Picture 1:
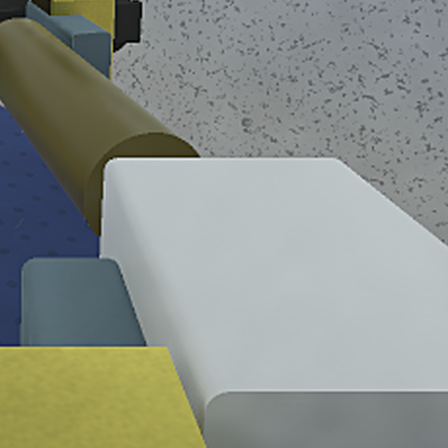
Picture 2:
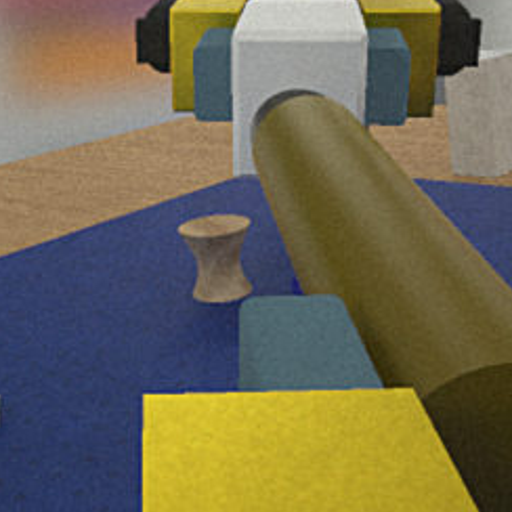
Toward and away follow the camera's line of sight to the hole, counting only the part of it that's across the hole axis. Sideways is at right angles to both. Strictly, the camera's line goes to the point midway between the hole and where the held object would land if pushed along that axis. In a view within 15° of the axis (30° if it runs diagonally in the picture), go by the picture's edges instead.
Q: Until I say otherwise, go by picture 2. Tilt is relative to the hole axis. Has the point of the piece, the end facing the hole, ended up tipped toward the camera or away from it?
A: Away from it
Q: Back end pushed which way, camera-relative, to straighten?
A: Away from the camera.
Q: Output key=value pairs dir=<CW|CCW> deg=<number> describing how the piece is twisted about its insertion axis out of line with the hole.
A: dir=CW deg=6
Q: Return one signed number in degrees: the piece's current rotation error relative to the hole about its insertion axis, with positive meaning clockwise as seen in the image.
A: 6
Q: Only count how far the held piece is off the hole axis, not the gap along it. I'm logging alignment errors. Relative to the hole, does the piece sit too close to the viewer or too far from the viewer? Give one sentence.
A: It sits too close to the viewer.
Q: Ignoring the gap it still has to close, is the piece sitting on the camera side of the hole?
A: Yes
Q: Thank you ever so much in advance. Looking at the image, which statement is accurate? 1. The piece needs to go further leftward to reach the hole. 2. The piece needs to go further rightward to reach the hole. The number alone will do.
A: 1
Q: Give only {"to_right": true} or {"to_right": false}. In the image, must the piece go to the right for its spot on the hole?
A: {"to_right": false}
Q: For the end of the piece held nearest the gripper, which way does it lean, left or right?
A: right
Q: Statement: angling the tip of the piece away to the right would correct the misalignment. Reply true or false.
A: true
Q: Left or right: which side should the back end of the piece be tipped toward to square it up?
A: Left
